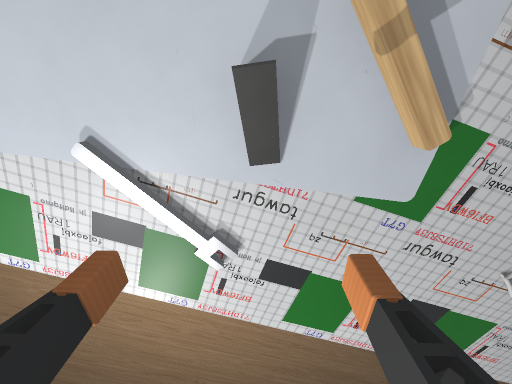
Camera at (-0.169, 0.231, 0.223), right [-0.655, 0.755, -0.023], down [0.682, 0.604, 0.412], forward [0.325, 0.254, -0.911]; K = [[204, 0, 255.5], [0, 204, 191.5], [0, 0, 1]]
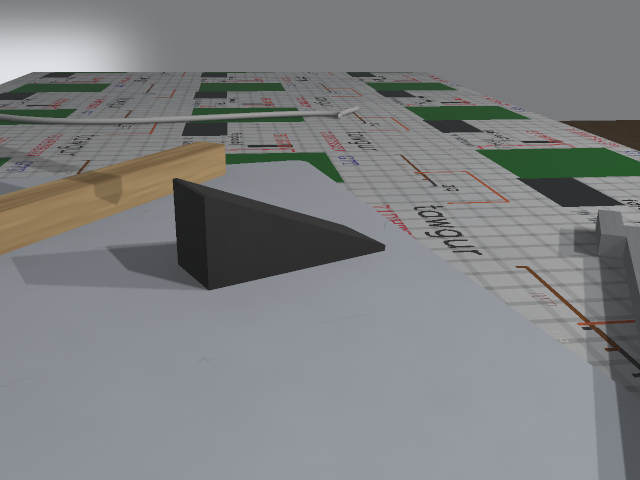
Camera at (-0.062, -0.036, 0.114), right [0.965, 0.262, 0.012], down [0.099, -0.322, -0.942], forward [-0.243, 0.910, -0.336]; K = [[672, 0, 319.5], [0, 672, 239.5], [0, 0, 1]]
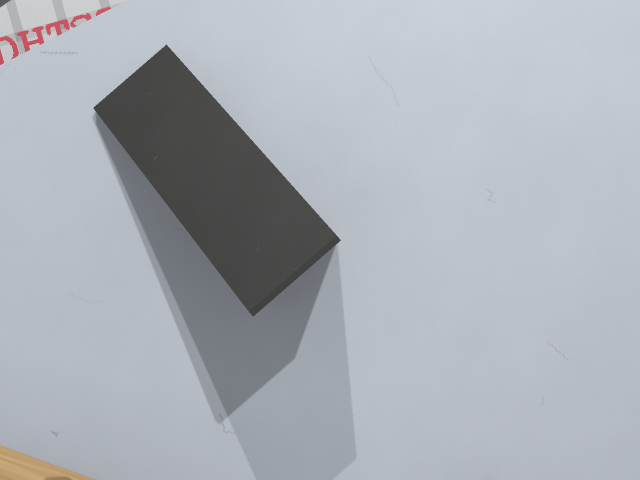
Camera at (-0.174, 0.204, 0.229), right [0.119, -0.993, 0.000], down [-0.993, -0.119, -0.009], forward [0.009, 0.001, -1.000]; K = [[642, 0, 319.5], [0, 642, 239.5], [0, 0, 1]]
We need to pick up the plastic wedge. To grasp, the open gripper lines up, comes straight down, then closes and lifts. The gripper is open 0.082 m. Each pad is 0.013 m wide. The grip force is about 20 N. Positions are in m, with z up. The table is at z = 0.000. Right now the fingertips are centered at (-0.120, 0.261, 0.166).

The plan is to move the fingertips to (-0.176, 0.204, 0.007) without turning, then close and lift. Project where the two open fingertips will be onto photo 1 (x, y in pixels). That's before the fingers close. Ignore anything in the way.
(199, 72) and (288, 71)

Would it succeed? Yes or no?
Yes
